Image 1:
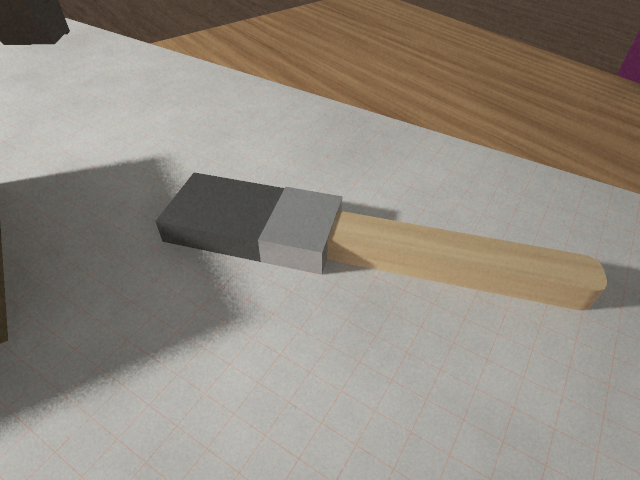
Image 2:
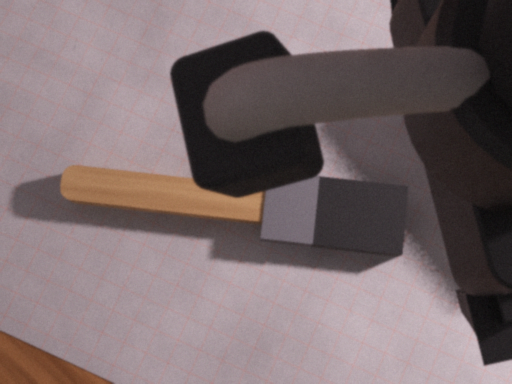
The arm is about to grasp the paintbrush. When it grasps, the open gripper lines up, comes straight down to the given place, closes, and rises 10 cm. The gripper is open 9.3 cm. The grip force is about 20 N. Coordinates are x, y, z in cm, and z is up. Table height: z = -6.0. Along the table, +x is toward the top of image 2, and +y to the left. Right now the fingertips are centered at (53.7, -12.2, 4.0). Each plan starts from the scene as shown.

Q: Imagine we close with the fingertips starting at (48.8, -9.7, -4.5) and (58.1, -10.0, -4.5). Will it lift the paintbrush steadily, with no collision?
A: No.

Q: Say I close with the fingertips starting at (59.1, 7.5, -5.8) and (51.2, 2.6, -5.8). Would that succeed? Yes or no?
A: No

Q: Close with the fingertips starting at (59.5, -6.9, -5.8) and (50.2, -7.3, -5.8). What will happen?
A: It's held firmly, and lifts cleanly.

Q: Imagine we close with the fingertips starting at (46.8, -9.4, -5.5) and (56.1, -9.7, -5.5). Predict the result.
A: It's held firmly, and lifts cleanly.

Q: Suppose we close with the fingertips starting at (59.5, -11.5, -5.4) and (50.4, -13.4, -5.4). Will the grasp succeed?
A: No.

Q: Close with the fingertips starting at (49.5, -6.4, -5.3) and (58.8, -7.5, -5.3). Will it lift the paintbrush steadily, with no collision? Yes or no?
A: Yes

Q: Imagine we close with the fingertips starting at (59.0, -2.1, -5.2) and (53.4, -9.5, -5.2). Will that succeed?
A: No

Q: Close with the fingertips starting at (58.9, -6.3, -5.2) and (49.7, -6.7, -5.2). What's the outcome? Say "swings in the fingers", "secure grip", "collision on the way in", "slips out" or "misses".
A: secure grip

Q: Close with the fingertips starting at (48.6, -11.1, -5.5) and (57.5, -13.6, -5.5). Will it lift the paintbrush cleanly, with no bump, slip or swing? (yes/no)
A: yes

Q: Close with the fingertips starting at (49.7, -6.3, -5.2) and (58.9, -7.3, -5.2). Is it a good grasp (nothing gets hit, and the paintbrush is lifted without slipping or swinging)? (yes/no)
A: yes
